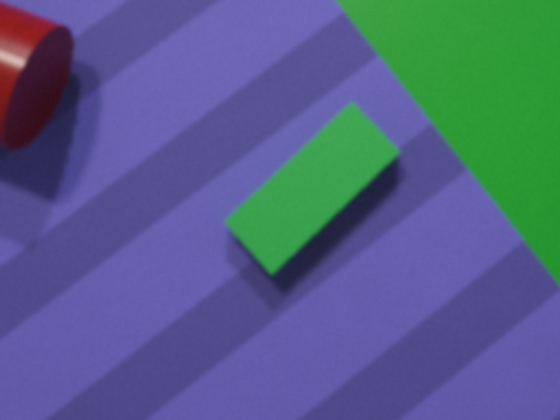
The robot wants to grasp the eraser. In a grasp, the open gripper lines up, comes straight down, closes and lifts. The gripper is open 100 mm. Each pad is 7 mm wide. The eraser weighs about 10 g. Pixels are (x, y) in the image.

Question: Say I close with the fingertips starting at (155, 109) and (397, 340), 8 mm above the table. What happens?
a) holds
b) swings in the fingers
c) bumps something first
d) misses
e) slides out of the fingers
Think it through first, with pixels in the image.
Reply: Way in: clear.
The fingers overlap it by 3 mm from their tips.
Width at the pads: 20 mm
Once gripped, the pads press on it head-on.
Weight: about 10 g
Center of mass: (312, 187), 16 mm horizontally from the middle of where it's gripped
The pads can hold that.
Answer: a
